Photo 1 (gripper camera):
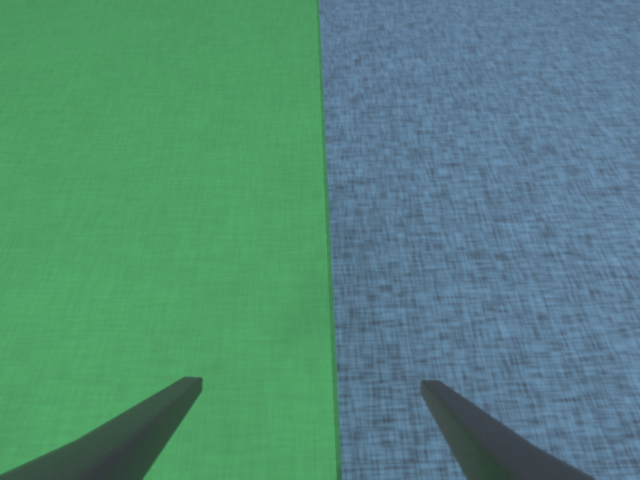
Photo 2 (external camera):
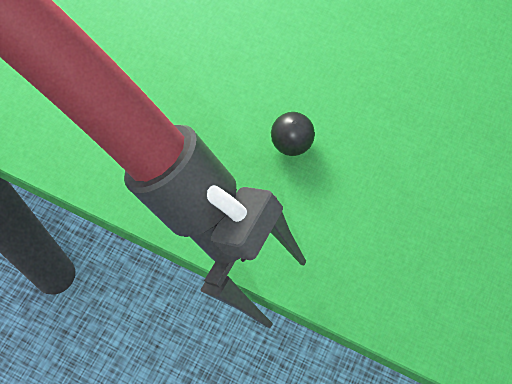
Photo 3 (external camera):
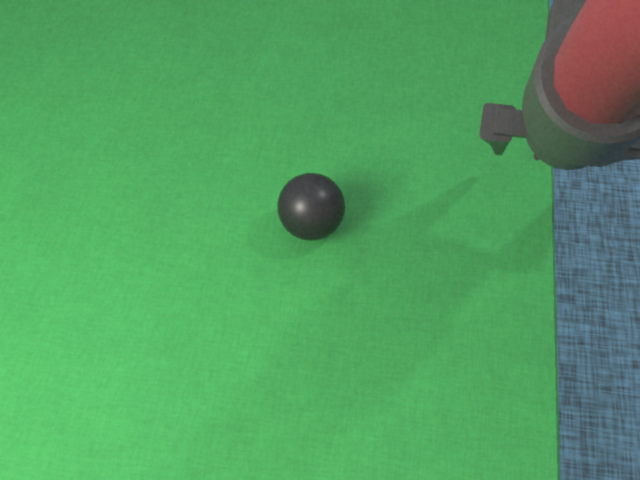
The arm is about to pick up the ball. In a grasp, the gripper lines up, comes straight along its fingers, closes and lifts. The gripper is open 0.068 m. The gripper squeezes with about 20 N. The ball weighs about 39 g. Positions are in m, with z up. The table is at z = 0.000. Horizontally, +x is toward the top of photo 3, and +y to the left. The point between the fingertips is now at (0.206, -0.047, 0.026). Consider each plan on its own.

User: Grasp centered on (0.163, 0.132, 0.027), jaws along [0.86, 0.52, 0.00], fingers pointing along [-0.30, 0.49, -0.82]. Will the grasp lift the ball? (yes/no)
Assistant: yes

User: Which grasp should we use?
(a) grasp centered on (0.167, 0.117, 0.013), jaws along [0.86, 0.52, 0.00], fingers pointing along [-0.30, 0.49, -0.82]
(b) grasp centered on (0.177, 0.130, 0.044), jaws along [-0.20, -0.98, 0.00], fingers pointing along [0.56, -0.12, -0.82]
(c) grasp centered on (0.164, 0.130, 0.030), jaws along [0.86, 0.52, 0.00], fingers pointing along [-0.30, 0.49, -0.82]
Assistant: (c)

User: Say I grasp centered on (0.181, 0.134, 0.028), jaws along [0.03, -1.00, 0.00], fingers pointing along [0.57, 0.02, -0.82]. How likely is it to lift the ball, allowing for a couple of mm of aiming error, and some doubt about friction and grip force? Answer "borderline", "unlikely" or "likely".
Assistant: borderline

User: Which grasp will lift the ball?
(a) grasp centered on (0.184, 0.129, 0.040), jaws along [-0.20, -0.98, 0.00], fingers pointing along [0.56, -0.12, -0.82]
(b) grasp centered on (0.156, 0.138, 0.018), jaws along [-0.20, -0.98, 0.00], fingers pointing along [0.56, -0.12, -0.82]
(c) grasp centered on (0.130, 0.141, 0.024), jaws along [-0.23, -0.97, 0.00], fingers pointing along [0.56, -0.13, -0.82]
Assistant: (b)

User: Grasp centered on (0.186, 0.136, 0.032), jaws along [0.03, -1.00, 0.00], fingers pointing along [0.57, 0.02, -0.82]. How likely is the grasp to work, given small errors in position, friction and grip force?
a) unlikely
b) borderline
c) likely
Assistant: a

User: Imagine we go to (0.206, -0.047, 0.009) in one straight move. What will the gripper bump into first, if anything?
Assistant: Nothing
